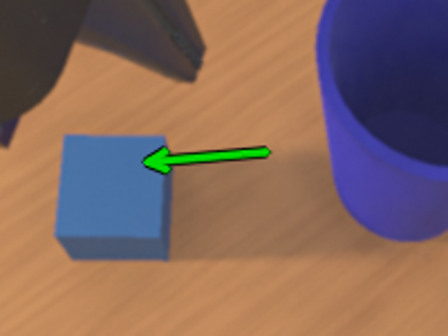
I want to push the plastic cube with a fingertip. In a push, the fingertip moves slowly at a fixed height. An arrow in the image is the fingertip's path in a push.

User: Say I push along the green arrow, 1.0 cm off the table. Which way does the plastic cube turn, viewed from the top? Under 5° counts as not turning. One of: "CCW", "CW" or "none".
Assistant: CCW
